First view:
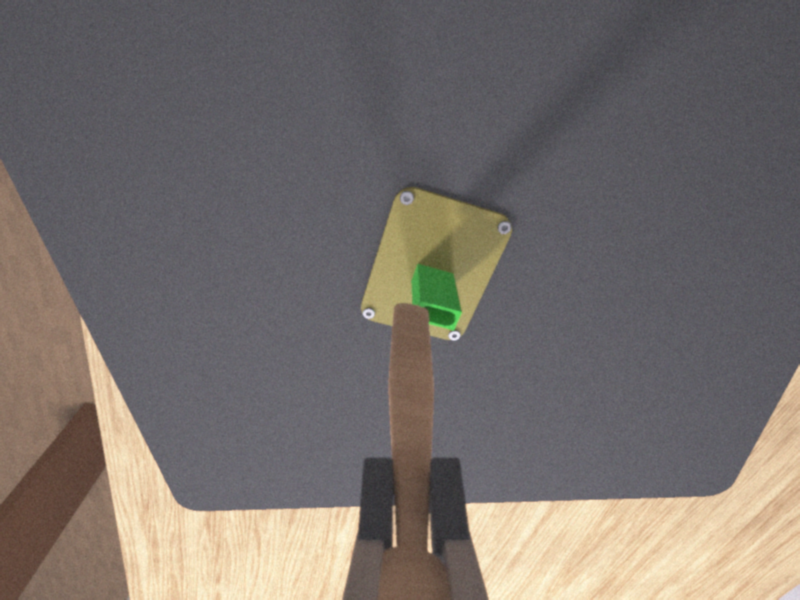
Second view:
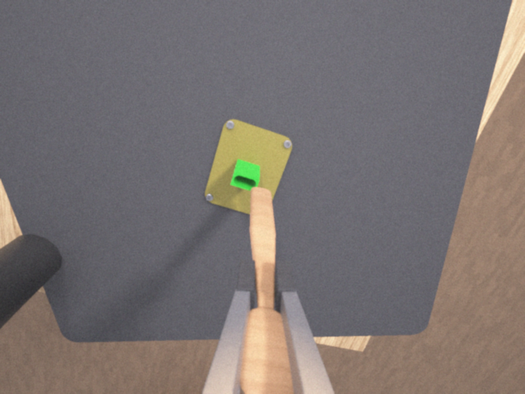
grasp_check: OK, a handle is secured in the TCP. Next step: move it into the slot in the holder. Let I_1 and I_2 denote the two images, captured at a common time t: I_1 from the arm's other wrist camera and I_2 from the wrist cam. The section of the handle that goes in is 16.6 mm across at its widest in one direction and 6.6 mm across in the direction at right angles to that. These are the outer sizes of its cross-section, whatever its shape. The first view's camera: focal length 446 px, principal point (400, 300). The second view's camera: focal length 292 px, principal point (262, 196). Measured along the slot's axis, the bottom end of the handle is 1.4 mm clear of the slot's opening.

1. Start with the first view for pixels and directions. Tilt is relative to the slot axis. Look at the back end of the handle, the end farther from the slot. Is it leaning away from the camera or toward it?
Toward it
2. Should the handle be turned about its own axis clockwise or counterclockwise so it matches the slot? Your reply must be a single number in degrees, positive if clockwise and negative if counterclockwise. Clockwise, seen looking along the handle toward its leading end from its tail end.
4.3
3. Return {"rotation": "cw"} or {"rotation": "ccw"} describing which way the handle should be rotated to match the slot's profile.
{"rotation": "cw"}
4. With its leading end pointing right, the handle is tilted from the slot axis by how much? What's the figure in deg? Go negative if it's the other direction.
0.7
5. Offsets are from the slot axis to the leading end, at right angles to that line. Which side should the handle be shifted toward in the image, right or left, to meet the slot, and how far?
Right, 12.3 mm
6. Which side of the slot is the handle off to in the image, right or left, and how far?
Left, 12.3 mm
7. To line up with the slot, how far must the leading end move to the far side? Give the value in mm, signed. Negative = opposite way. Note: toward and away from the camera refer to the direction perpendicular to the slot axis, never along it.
7.1
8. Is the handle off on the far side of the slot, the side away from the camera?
No
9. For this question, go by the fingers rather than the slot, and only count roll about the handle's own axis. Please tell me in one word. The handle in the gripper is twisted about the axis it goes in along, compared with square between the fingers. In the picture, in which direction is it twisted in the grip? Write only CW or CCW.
CW
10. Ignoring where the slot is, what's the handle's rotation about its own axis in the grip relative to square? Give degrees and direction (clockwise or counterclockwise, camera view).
13.0° clockwise
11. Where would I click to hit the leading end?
(410, 307)
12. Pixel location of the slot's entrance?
(437, 316)
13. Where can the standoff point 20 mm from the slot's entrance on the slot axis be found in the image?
(440, 341)
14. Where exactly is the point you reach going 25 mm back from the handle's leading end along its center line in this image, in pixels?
(411, 335)
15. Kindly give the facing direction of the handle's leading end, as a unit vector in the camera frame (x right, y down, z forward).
[0.02, -0.45, 0.89]
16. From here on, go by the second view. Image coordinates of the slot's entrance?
(244, 182)
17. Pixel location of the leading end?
(260, 189)
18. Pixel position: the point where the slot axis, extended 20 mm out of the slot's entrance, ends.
(243, 191)
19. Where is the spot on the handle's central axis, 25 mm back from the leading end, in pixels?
(261, 205)
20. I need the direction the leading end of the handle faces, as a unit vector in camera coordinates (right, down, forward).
[-0.02, -0.47, 0.88]
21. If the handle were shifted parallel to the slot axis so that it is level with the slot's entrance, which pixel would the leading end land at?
(260, 189)
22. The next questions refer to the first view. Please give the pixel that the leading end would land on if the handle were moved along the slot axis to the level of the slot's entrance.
(410, 306)
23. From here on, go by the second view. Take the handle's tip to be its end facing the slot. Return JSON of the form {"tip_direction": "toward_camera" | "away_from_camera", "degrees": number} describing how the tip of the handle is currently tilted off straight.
{"tip_direction": "toward_camera", "degrees": 4.8}
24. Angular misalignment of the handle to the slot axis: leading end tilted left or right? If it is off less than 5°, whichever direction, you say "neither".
neither
